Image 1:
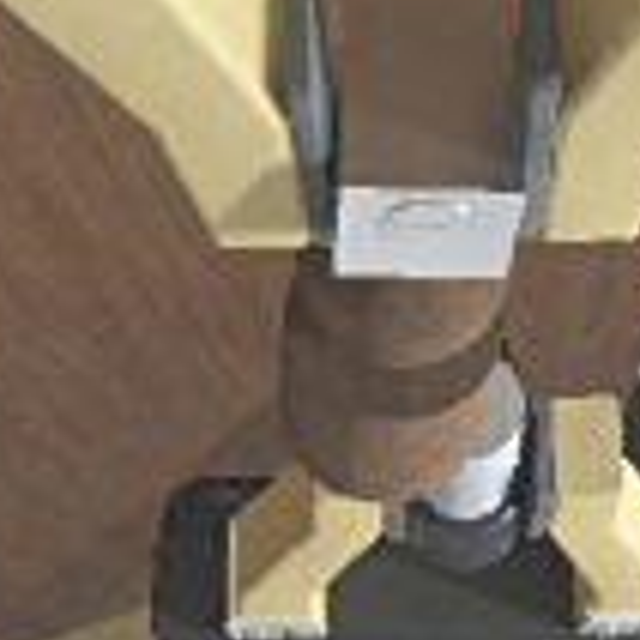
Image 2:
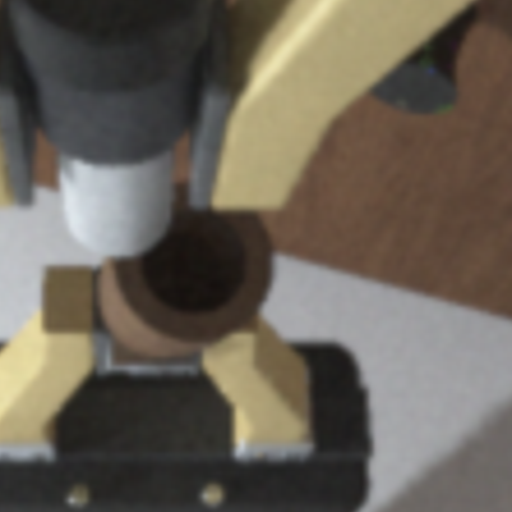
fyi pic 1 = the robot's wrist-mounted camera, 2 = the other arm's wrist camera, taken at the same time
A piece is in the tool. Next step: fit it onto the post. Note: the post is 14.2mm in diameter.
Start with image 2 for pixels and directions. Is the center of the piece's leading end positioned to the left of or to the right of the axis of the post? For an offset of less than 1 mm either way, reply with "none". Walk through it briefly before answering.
Leading end at [193, 260], post at [118, 207]
Gap along the axis ≈ 10.8 mm
Pushed straight on, it lands at [197, 233]
Its miss has a component of 79.7 px to the right
Scale that way ≈ 7.48 px/mm
Offset = 79.7 / 7.48 = 10.7 mm
=> right
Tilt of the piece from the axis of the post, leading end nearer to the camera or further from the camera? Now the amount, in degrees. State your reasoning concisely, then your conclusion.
Leading end at [193, 260]
50 mm back along its center line: [152, 305]
If it were straight, that would be at [181, 353]
The difference has a component of 45.3 px further from the camera
At about 5.31 px/mm, that's 45.3 / 5.31 = 8.5 mm
Its rear end leans asin(8.5 / 50) = 10° that way, so its leading end points nearer to the camera
=> nearer, 10 degrees
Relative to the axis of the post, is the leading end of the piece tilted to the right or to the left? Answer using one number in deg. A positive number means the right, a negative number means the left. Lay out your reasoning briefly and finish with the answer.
Leading end at [193, 260]
50 mm back along its center line: [152, 305]
If it were straight, that would be at [181, 353]
The difference has a component of 31.2 px to the left
At about 5.55 px/mm, that's 31.2 / 5.55 = 5.6 mm
Its rear end leans asin(5.6 / 50) = 6° that way, so its leading end points to the right
=> 6
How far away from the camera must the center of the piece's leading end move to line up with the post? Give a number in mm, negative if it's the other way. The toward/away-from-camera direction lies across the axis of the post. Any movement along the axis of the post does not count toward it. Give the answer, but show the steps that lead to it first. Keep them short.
Image 2: leading end at [193, 260], post at [118, 207]
Image 1: leading end at [380, 411], post at [467, 403]
Let g be the gap along the axis, d the offset away from image 2's camera, and s the offset to the right in image 2
s ≈ 10.7 mm
In image 2 it looks 7.9 mm out along the axis: 0.38 g - 0.92 d + 0.08 s = 7.9
In image 1 it looks -1.5 mm out along the axis: 0.28 g + 0.95 d - 0.13 s = -1.5
Solving: g = 10.7 mm, d = -3.3 mm
=> 3.3
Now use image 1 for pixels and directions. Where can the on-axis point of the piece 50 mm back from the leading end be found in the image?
[417, 165]
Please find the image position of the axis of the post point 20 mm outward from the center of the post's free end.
[470, 353]
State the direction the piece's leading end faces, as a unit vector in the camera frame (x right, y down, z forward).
[-0.07, 0.54, 0.84]
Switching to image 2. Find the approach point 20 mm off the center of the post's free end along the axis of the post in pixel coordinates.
[120, 257]
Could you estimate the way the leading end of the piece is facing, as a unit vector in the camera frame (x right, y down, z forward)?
[0.08, -0.23, -0.97]
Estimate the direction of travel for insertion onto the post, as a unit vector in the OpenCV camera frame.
[-0.02, -0.40, -0.92]
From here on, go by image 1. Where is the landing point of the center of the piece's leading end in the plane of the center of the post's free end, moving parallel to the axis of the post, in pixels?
[383, 435]
